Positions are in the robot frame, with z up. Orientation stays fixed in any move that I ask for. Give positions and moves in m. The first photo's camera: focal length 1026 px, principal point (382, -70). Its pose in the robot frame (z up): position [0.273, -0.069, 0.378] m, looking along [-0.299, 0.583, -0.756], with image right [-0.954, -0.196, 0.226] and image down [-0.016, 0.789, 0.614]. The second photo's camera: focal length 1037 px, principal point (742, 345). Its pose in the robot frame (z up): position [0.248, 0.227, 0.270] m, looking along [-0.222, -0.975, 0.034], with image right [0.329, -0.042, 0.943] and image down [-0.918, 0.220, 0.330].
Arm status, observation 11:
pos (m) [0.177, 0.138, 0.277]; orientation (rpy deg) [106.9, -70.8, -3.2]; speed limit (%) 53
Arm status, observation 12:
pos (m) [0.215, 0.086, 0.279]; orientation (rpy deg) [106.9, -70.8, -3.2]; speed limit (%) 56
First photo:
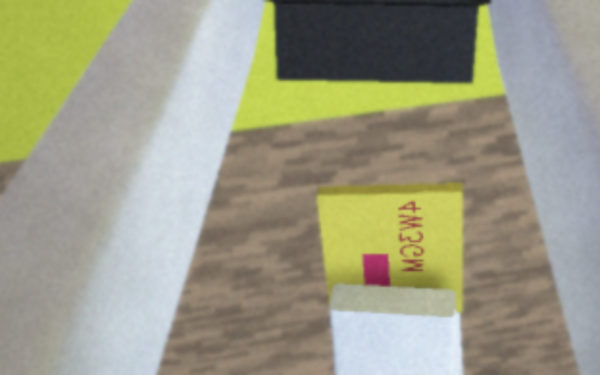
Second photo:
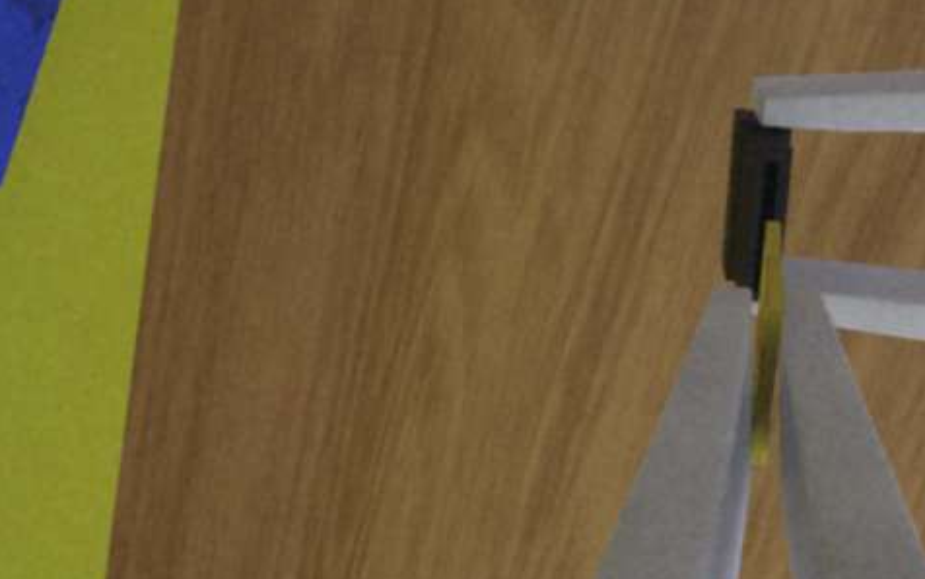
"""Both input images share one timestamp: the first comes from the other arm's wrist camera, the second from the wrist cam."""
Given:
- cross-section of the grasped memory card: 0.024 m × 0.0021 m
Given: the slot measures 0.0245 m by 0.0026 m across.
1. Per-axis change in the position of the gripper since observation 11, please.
[0.038, -0.052, 0.002]
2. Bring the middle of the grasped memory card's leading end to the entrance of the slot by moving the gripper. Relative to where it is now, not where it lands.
[0.007, -0.025, -0.003]
